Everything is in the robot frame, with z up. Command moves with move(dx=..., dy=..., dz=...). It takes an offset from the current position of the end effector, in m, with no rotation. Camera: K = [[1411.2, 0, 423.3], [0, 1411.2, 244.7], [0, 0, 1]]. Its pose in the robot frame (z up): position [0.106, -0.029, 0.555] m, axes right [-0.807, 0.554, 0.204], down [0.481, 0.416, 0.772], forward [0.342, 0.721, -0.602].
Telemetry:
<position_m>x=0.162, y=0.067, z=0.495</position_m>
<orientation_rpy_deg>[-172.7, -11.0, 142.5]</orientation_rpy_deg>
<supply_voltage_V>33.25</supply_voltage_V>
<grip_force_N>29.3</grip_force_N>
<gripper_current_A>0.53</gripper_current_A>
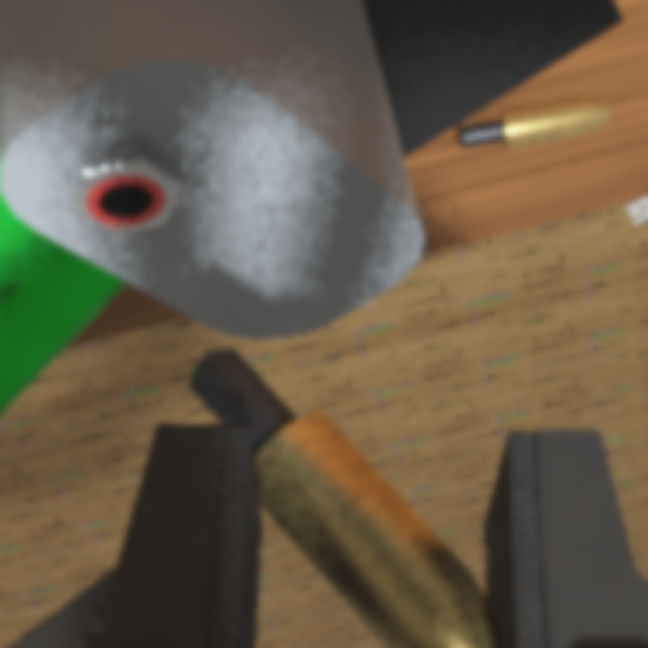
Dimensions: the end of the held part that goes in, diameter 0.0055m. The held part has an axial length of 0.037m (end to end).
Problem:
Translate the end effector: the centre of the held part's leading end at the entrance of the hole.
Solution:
move(dx=0.008, dy=0.001, dz=-0.026)

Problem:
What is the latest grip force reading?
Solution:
29.3 N
